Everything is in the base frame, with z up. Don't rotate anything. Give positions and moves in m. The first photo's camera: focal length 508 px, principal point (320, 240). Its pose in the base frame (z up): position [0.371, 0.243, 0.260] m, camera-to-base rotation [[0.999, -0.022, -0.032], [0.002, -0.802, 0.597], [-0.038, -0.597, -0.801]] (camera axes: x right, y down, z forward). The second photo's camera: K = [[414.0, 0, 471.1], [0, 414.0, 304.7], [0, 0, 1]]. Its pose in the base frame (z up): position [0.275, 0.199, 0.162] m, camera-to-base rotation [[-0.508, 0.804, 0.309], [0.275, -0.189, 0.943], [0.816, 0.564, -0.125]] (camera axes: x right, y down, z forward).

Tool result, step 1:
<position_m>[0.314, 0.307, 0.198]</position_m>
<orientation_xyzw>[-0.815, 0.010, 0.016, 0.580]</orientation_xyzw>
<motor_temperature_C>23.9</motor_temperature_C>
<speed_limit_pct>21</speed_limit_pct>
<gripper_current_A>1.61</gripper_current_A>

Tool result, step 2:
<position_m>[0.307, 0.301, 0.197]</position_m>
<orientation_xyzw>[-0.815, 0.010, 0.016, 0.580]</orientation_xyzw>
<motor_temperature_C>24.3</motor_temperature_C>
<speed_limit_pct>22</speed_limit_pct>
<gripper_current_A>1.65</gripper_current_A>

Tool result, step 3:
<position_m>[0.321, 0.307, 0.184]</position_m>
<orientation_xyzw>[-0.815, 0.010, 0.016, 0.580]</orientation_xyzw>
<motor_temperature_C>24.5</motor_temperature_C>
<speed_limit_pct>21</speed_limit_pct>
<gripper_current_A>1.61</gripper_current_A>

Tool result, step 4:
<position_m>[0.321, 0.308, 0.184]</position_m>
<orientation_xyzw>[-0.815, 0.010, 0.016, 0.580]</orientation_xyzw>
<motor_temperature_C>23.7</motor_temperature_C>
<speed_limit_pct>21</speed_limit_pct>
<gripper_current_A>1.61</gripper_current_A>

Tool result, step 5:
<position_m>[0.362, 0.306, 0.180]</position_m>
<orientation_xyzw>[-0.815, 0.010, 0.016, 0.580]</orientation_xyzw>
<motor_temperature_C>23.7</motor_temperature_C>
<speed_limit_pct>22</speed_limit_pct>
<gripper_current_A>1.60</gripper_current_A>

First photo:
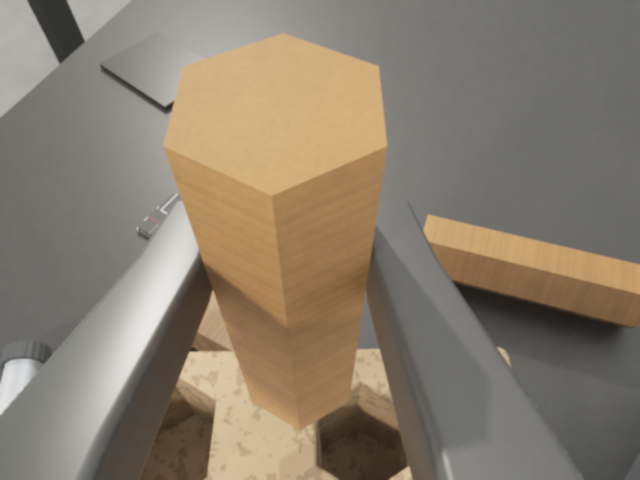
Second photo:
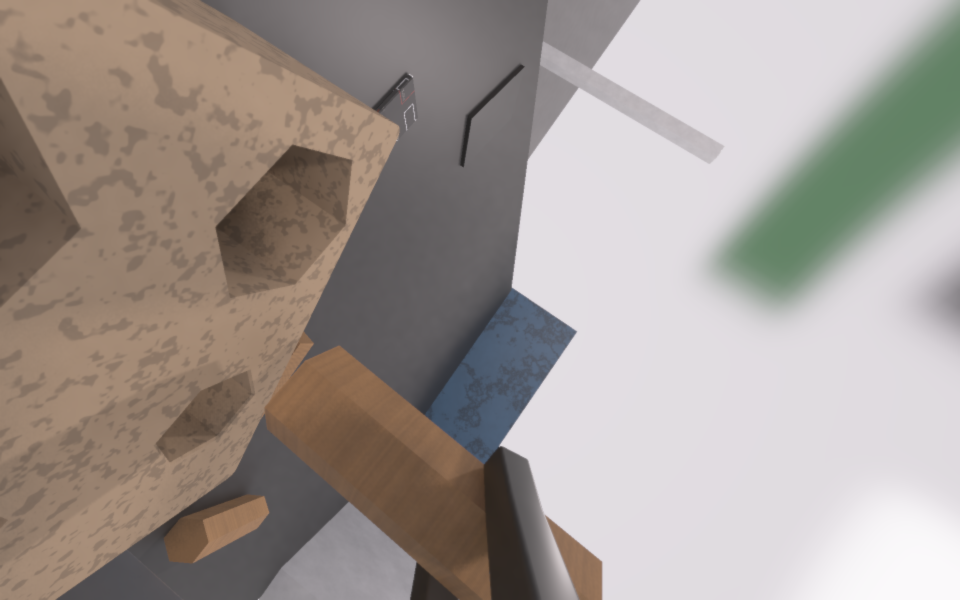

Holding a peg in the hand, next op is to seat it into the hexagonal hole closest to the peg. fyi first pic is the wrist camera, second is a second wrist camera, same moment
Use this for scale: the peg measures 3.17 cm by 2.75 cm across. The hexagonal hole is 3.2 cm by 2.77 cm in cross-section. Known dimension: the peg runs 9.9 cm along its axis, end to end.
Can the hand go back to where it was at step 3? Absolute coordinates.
[0.321, 0.307, 0.184]
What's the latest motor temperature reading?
23.7 C
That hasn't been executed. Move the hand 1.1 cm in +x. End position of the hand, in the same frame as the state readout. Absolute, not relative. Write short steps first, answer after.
Now at [0.362, 0.306, 0.180]
Move by [0.011, 0.000, 0.000]
x: 0.362 + 0.011 = 0.373
y: 0.306 + 0.000 = 0.306
z: 0.180 + 0.000 = 0.180
So: [0.373, 0.306, 0.180]
